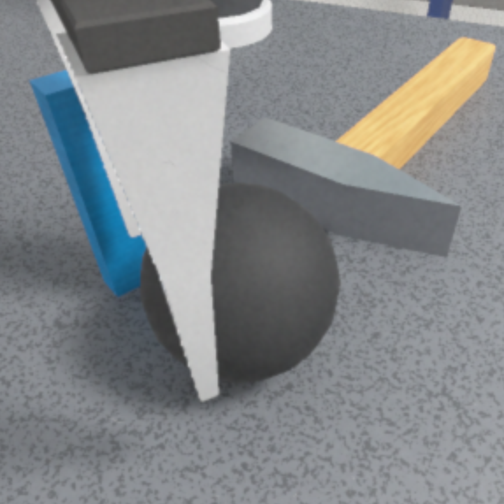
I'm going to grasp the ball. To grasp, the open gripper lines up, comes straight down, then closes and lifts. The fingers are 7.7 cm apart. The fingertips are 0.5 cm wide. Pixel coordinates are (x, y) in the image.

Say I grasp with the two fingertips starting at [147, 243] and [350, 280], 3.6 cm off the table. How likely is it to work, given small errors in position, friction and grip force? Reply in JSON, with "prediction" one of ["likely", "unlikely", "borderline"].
{"prediction": "likely"}
